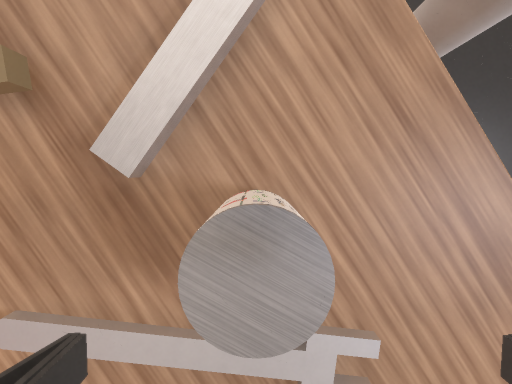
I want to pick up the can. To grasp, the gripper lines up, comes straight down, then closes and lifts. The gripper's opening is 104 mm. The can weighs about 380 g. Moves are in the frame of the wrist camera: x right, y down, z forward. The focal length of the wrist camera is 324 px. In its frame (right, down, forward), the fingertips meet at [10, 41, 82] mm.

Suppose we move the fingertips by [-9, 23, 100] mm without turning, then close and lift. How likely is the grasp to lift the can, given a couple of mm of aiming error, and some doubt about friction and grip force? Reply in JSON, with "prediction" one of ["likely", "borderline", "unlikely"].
{"prediction": "borderline"}

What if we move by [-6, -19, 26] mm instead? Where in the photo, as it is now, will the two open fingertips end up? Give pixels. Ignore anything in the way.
[111, 256] and [424, 257]

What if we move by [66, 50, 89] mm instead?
[301, 364] and [499, 365]
